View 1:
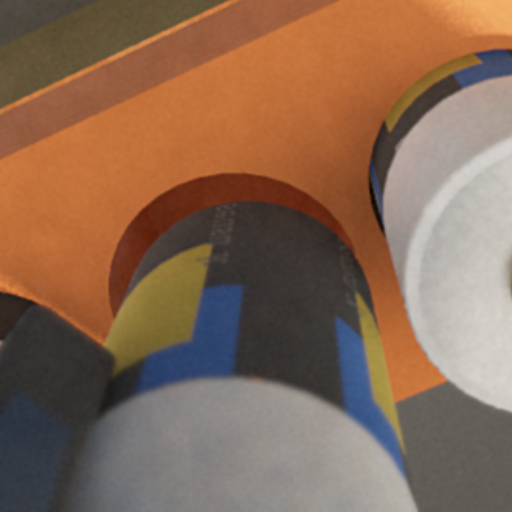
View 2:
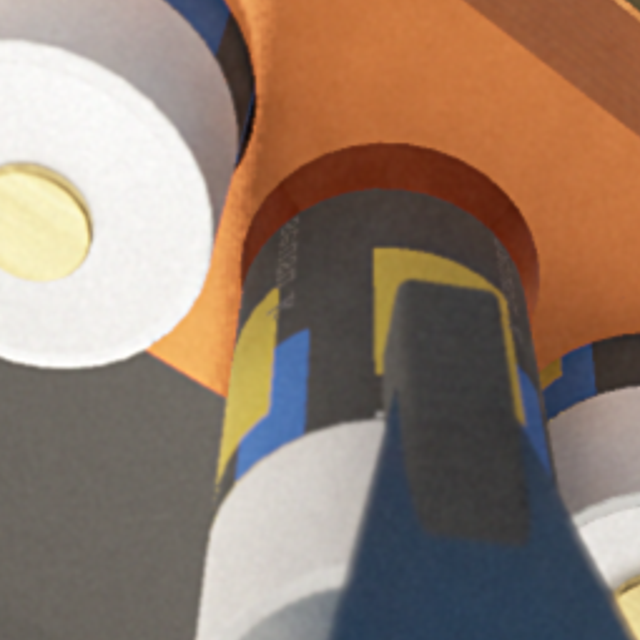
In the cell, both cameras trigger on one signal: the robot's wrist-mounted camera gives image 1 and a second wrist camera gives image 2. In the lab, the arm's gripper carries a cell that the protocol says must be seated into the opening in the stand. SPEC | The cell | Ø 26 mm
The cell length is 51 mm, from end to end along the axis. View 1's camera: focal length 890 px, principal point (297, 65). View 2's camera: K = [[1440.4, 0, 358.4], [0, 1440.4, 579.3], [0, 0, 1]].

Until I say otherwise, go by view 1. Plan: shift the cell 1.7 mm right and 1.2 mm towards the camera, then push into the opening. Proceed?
No. That move goes the wrong way. Tilt the cell's back end 4.4° away from the camera, pivoting on its leading end. Shift the cell 1.7 mm left and 1.2 mm towards the camera. Then push it straight in.
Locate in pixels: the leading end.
(250, 317)
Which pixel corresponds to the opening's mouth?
(235, 291)
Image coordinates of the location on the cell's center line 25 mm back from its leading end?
(236, 464)
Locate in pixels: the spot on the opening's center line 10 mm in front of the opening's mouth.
(230, 342)
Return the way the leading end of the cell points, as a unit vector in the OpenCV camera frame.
[-0.01, -0.18, 0.98]
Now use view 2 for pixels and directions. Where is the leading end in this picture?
(382, 320)
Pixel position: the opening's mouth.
(389, 282)
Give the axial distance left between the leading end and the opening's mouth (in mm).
3.1 mm
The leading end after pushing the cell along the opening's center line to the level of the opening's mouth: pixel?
(384, 302)
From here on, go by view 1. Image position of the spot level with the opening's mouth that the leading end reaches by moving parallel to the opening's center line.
(250, 302)
